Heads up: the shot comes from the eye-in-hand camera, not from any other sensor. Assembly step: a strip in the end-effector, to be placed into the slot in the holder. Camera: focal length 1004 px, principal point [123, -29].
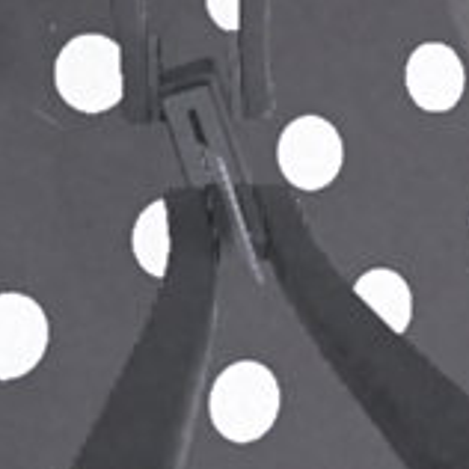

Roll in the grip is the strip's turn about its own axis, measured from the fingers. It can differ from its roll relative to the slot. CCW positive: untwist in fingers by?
-16°
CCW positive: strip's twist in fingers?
+16°
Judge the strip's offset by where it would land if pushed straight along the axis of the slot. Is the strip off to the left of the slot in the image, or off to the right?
It's off to the right.
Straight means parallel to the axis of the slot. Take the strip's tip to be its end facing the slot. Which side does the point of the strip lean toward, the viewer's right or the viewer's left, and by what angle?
The viewer's left, 3°
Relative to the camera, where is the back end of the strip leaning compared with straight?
Toward the camera
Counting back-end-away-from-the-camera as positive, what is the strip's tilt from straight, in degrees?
-14 degrees
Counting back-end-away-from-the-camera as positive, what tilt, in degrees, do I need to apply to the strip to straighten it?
14 degrees
